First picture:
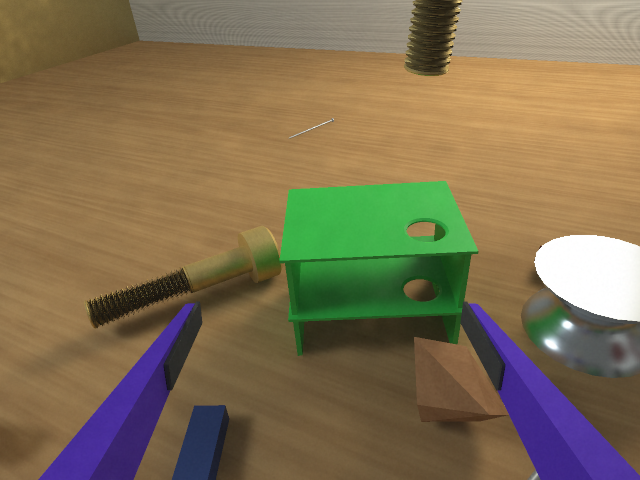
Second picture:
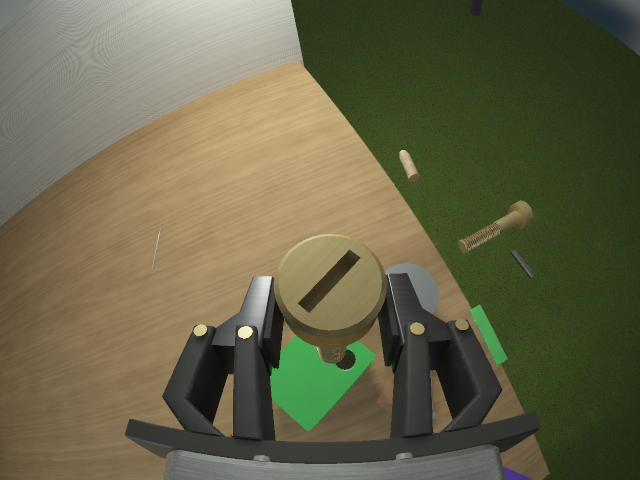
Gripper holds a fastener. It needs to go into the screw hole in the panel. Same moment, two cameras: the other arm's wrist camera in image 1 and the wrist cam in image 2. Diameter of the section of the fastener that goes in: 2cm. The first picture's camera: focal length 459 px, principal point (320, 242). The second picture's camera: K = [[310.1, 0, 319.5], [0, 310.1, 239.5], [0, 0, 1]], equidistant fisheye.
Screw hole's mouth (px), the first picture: (426, 229)
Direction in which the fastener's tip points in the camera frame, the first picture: [-0.04, 0.80, 0.60]
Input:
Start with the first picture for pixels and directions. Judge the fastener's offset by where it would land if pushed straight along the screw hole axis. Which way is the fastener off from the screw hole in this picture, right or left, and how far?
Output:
Left, 6 mm
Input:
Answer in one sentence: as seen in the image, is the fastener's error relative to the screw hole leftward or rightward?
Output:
Its error is leftward.
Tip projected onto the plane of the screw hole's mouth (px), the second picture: (339, 361)
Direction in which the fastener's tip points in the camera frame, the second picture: [0.04, 0.51, 0.86]
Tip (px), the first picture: (425, 69)
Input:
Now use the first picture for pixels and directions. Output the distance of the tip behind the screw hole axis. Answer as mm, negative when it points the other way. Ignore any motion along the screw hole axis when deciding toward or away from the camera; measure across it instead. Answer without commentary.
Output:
2
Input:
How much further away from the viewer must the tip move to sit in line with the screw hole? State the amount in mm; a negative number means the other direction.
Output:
-2
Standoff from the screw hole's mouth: 82 mm
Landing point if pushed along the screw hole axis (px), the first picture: (415, 227)
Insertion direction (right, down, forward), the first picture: [0.06, 0.82, 0.57]
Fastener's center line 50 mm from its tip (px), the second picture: (331, 334)
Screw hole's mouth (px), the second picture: (345, 359)
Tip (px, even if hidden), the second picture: (331, 350)
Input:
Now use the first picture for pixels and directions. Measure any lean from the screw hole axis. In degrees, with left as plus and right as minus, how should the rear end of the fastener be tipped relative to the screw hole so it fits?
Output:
+6.1°
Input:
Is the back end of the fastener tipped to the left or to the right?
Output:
right
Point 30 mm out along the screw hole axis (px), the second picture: (343, 355)
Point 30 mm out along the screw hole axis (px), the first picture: (430, 179)
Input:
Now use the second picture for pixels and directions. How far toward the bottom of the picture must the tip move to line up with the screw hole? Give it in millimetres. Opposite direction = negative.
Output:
-2
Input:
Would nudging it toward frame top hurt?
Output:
No
